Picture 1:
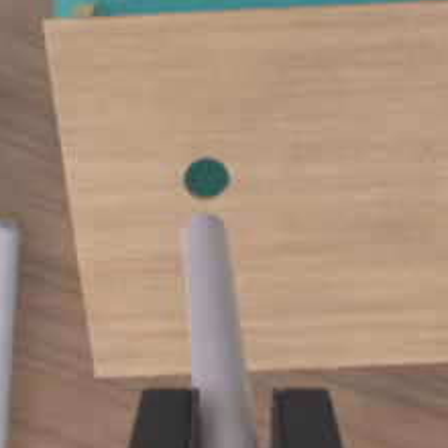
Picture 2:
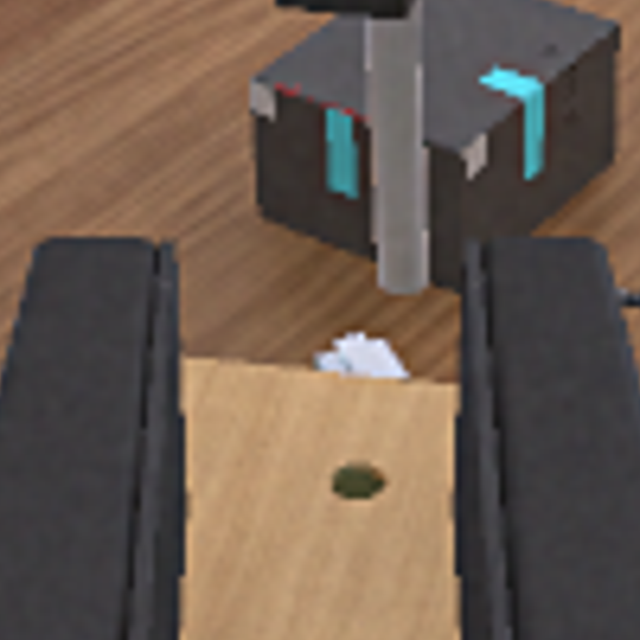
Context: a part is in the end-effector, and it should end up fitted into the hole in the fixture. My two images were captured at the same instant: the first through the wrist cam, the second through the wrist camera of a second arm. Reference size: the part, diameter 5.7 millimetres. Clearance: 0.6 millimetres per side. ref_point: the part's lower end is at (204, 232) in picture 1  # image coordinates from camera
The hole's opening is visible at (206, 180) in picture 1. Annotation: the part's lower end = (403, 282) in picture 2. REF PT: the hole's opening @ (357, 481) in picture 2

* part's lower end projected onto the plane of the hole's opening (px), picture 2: (409, 488)
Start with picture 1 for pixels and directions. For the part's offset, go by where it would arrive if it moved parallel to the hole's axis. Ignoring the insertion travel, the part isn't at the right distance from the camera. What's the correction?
Move it farther from the camera.
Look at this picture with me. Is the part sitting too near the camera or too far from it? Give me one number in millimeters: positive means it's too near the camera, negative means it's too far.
+6.4 mm
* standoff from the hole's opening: 29.7 mm
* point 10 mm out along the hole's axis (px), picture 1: (206, 210)
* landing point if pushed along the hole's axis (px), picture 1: (205, 138)
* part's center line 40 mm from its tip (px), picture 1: (225, 423)
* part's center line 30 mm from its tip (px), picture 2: (392, 54)
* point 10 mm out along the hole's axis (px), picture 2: (354, 415)
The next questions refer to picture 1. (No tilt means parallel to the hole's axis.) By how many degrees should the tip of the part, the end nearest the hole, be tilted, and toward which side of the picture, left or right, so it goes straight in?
3° to the right
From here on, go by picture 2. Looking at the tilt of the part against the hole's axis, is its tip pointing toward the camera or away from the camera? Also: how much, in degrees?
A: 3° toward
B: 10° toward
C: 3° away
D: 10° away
C
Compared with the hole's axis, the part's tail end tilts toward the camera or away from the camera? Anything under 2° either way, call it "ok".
toward
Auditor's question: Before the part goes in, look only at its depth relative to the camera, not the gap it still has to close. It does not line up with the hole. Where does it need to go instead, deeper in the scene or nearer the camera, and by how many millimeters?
Deeper in the scene, 1.6 mm
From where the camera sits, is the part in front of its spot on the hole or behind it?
in front
